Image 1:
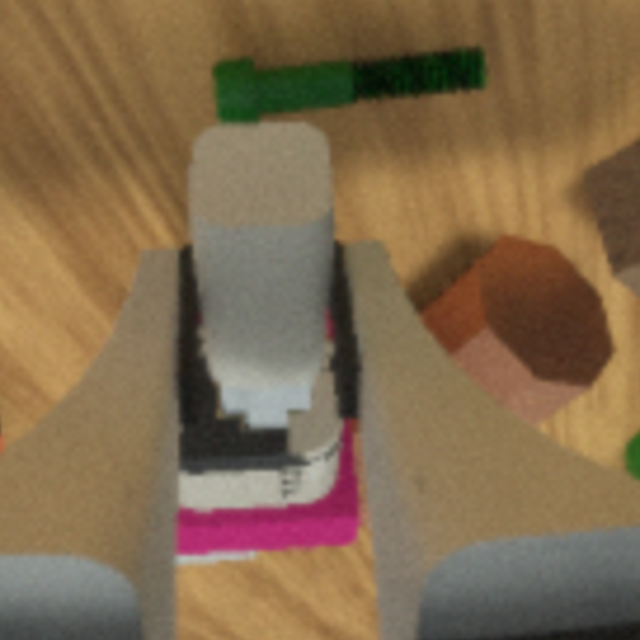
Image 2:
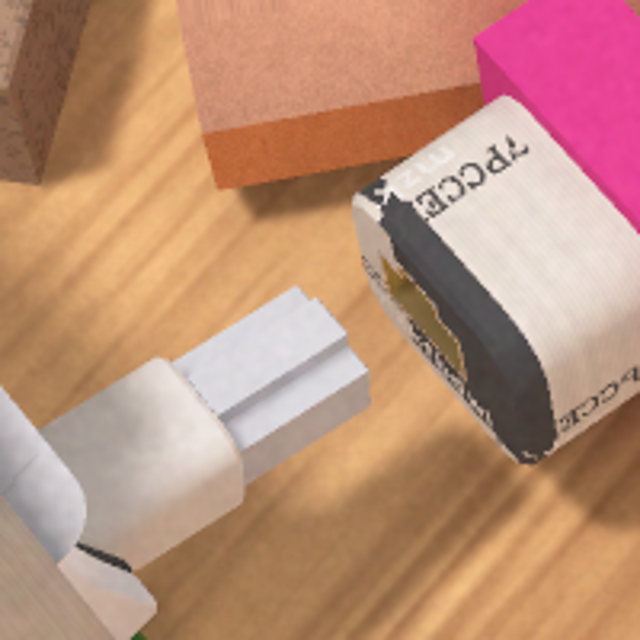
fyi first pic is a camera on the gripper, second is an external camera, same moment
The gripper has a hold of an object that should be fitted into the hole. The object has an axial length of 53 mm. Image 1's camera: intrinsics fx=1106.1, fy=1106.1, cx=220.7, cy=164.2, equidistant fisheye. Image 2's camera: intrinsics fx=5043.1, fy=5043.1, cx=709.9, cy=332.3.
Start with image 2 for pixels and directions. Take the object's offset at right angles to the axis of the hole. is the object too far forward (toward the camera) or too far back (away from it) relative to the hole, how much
too far forward, 4 mm

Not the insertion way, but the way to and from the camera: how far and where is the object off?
4 mm too close to the camera

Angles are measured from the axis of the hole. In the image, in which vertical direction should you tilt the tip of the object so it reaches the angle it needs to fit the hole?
Up

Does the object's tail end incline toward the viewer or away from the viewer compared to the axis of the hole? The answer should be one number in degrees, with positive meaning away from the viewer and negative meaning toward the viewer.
-4

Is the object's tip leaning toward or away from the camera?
It's leaning away from the camera.

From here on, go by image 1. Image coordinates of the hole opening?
[261, 390]

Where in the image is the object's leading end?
[265, 388]

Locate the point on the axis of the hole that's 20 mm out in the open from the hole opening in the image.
[258, 321]

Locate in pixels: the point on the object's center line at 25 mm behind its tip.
[264, 306]

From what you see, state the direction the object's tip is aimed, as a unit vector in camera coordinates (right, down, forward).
[0.04, 0.55, 0.83]

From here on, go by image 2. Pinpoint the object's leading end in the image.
[335, 344]

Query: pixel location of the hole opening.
[423, 316]

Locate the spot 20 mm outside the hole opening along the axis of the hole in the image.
[252, 434]

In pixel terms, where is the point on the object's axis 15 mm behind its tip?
[203, 427]

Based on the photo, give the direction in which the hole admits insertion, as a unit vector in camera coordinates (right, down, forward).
[0.79, -0.55, 0.26]

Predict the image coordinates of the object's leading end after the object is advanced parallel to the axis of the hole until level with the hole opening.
[415, 290]

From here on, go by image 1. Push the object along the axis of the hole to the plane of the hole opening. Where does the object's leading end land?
[266, 417]

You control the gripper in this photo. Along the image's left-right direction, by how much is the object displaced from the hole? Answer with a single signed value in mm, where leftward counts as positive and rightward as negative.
-1 mm

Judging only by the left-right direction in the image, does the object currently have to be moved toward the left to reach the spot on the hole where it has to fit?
Yes
